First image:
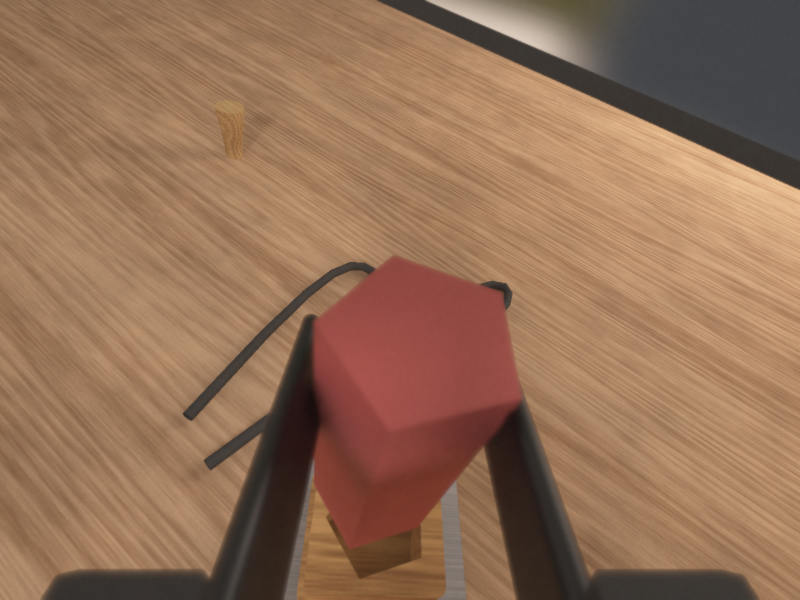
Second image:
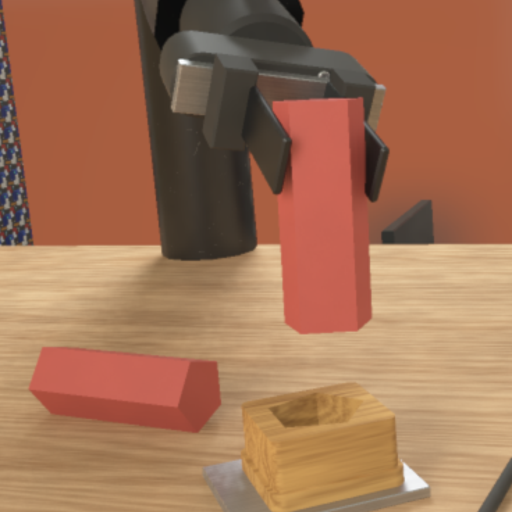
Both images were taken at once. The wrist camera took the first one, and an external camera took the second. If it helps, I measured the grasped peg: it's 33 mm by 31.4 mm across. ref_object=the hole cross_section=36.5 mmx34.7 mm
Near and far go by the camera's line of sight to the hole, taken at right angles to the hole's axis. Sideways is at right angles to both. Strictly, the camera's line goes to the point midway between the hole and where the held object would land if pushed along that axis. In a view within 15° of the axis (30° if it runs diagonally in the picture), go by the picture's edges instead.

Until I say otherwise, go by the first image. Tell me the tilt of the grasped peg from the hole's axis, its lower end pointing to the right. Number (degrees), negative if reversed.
1
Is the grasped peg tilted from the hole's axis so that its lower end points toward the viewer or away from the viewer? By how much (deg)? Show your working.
Lower end at (371, 488)
50 mm back along its center line: (395, 419)
If it were straight, that would be at (404, 411)
The difference has a component of 10.7 px toward the viewer
At about 4.15 px/mm, that's 10.7 / 4.15 = 2.6 mm
Its tail end leans asin(2.6 / 50) = 3° that way, so its lower end points away from the viewer
So: 3° away
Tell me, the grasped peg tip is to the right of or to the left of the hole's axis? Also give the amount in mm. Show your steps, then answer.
Lower end at (371, 488), hole at (378, 520)
Gap along the axis ≈ 32.5 mm
Pushed straight in, it lands at (358, 518)
Its miss has a component of 18.8 px to the left
Scale that way ≈ 2.81 px/mm
Offset = 18.8 / 2.81 = 6.7 mm
So: 6.7 mm left
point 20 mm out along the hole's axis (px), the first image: (388, 503)
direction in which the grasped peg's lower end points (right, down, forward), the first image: [-0.15, 0.63, 0.76]
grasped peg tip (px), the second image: (328, 323)
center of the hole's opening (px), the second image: (316, 409)
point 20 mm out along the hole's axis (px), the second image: (312, 359)
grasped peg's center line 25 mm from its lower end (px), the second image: (325, 257)
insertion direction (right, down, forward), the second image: [0.06, 0.98, 0.20]
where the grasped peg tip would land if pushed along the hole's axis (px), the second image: (334, 406)
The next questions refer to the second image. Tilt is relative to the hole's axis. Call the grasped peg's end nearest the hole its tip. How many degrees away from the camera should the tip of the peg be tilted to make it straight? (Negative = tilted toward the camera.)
3°
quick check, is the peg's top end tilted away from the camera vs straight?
yes
